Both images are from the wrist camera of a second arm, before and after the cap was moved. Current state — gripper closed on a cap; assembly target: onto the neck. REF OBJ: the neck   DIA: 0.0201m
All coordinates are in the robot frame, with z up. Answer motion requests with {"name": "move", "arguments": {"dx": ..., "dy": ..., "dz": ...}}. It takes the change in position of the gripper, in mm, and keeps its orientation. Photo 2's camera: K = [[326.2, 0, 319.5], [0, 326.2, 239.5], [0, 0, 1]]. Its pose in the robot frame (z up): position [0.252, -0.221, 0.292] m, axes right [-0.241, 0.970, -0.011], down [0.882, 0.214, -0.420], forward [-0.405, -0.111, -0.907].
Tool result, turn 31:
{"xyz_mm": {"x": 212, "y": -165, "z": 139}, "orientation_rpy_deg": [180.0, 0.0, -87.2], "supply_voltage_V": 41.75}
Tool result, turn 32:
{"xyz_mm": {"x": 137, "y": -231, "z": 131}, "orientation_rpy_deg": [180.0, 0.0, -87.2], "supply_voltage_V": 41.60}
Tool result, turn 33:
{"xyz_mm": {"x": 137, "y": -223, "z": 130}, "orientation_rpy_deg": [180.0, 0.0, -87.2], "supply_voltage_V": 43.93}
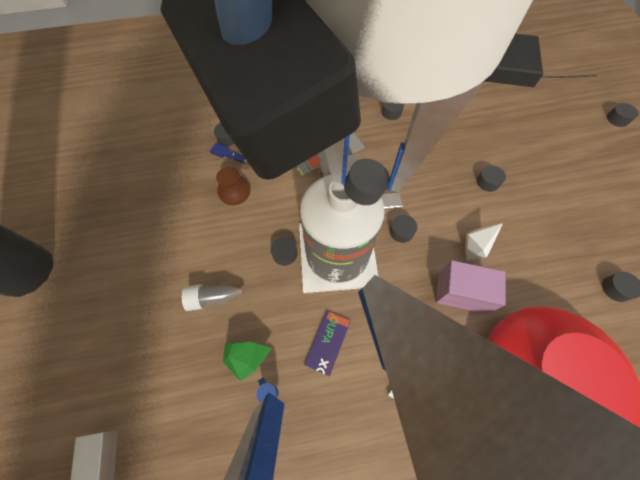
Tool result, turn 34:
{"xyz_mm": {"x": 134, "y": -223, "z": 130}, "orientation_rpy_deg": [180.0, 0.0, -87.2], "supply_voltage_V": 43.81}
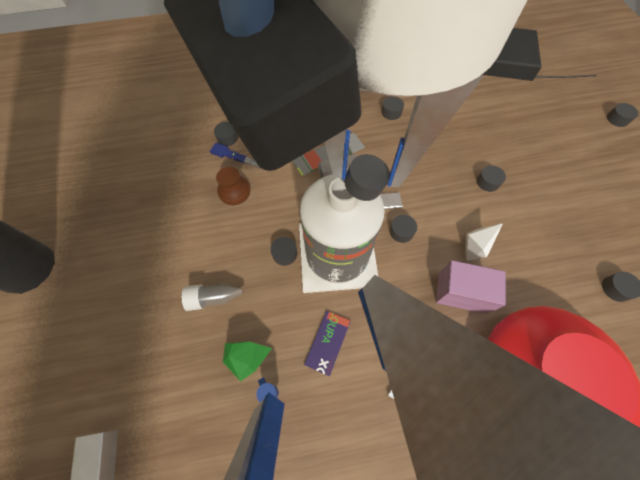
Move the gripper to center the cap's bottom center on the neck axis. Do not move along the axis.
{"name": "move", "arguments": {"dx": -1, "dy": -12, "dz": 0}}
